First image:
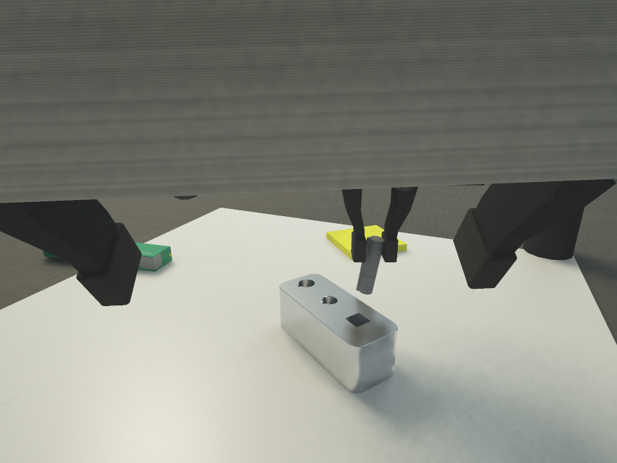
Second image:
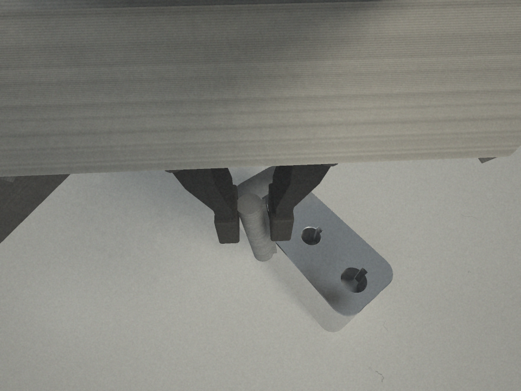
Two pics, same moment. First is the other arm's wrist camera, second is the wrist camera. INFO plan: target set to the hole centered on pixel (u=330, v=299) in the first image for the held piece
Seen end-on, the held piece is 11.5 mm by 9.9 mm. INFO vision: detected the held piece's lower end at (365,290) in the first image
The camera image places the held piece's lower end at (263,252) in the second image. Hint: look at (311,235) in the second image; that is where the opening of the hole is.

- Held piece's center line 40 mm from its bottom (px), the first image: (377,239)
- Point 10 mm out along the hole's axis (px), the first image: (330,287)
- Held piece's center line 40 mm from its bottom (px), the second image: (248,204)
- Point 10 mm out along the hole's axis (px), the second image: (313,226)
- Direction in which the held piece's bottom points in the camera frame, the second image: [0.15, 0.61, 0.77]
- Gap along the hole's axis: 2 mm
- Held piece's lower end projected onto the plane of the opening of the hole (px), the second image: (263,254)
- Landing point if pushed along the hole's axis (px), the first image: (365,293)

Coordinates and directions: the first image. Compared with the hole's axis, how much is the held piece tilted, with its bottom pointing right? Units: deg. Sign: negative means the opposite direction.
-8

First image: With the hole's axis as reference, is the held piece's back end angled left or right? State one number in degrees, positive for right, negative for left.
+8

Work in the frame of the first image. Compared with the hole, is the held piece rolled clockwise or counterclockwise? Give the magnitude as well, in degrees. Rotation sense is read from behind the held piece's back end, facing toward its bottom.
Clockwise, 34°

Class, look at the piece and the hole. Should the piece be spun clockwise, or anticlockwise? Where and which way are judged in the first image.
anticlockwise

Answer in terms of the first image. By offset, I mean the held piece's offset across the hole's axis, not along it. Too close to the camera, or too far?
Too far.

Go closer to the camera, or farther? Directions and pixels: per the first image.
Closer.
